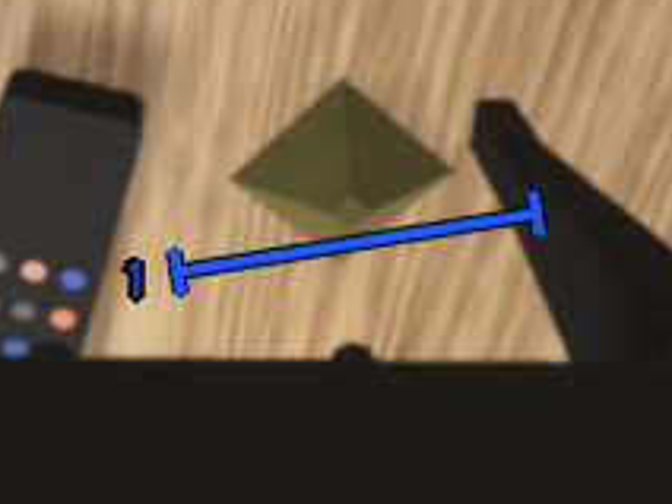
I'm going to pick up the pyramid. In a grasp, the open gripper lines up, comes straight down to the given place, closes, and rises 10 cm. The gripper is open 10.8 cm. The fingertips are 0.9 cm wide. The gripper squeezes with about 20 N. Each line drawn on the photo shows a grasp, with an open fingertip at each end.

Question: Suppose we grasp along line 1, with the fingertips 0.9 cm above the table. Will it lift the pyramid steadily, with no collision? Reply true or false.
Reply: false
